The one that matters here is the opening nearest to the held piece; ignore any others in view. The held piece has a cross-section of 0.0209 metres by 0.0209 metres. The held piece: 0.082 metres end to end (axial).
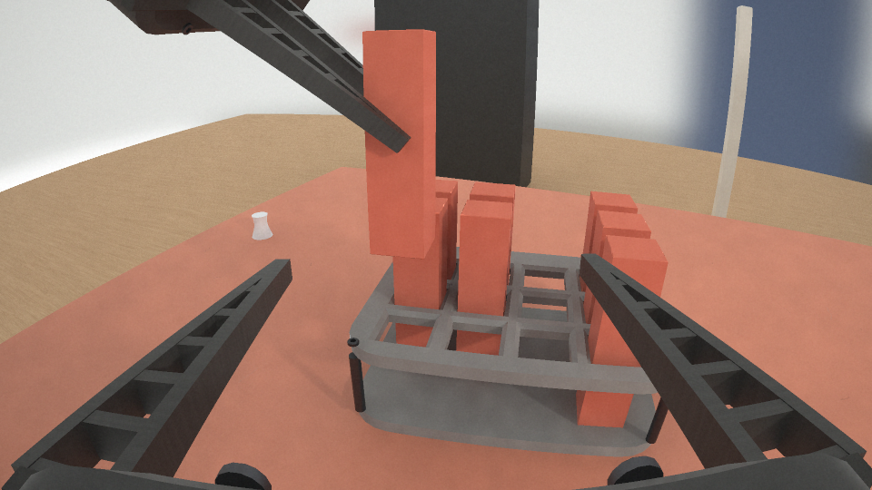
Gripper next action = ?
It's lined up and straight, so guide it straight in.
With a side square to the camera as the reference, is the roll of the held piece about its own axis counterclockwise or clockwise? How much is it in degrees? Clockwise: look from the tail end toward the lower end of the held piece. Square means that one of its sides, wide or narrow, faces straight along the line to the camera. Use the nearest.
15.4° clockwise
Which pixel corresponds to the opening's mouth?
(405, 326)
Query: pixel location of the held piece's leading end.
(403, 246)
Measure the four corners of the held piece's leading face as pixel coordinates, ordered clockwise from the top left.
(386, 234), (435, 238), (424, 259), (370, 254)
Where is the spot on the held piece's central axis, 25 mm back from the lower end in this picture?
(402, 184)
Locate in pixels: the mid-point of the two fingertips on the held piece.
(413, 138)
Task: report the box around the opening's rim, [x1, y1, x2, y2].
[373, 310, 436, 344]
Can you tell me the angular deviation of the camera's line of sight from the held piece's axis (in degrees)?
66.5
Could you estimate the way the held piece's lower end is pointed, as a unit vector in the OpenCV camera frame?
[0.00, 0.91, 0.40]
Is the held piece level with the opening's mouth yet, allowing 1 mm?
no
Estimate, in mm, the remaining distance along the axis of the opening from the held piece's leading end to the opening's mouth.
37.7 mm
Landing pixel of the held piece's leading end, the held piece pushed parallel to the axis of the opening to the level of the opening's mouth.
(406, 326)
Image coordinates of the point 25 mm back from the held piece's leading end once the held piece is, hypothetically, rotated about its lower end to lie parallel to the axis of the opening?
(402, 185)
